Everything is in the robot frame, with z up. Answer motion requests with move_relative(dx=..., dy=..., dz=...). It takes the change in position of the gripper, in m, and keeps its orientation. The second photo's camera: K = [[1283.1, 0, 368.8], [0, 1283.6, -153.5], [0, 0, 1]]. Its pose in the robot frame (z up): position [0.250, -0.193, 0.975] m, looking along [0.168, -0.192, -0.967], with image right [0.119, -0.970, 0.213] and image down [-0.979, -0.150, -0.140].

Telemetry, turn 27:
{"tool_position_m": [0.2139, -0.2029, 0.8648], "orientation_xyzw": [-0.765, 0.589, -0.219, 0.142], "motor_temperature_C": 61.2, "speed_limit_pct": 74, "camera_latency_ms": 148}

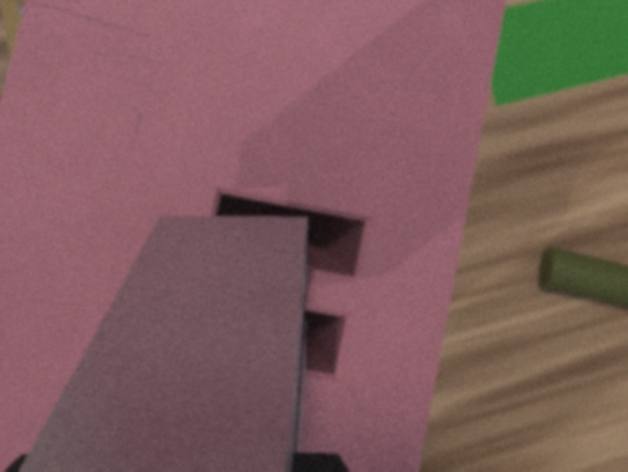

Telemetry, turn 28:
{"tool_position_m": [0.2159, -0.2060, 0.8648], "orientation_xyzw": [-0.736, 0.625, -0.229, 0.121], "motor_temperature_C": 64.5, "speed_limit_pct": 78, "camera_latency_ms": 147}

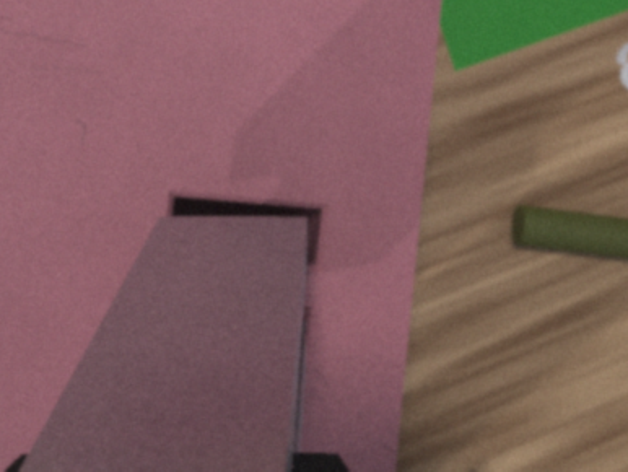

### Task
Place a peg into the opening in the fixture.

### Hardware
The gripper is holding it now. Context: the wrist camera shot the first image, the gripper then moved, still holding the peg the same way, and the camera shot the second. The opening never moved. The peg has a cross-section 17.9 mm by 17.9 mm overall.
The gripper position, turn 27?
[0.2139, -0.2029, 0.8648]

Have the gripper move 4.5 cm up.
move_relative(dx=0.0000, dy=0.0000, dz=0.0450)

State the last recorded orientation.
[-0.736, 0.625, -0.229, 0.121]
